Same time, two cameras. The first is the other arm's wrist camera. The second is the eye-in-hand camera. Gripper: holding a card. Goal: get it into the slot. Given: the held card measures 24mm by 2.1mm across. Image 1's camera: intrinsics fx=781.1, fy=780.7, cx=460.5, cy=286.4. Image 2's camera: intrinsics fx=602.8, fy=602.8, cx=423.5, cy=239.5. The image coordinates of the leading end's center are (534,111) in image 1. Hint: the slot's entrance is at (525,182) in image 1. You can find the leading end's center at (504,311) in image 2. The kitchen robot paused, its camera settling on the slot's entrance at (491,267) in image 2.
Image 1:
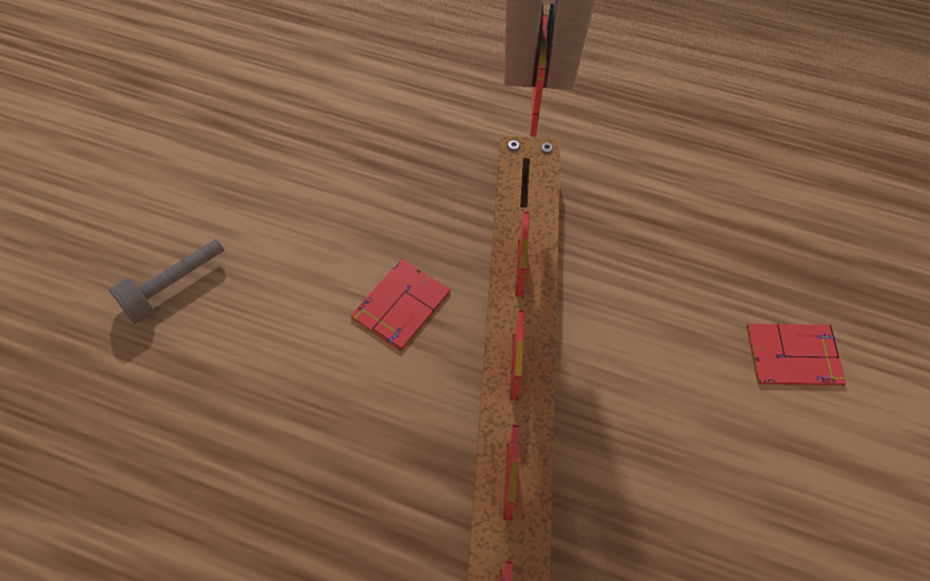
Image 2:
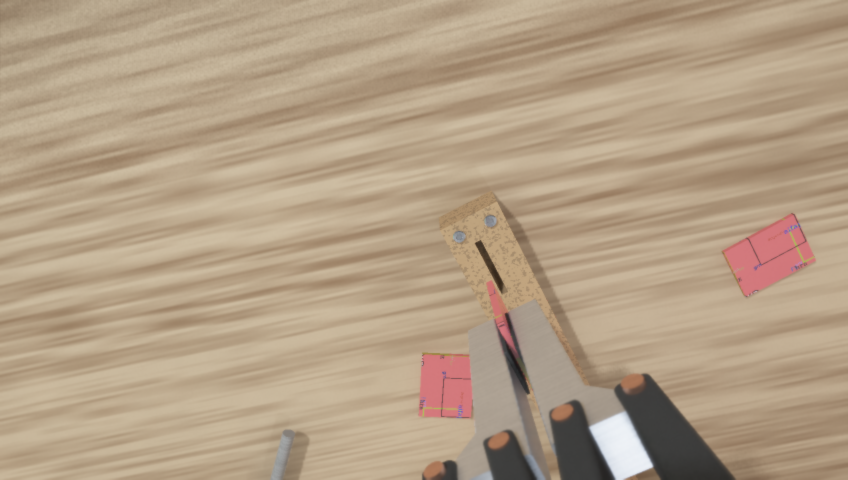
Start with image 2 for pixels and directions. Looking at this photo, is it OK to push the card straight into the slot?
Yes. It's lined up and straight, so slide it straight in.
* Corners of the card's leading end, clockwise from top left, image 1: (532,85), (538,86), (536,137), (529,137)
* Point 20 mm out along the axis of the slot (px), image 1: (529,149)
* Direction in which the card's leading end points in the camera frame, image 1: [-0.01, 0.50, 0.86]
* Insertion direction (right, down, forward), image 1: [-0.01, 0.50, 0.86]
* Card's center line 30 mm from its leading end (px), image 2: (518,354)
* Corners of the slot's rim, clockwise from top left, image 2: (474,243), (481,239), (508,291), (501,295)
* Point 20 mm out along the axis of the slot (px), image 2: (497,286)
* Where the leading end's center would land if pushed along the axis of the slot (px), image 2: (491,268)
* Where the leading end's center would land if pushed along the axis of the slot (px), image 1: (524,182)
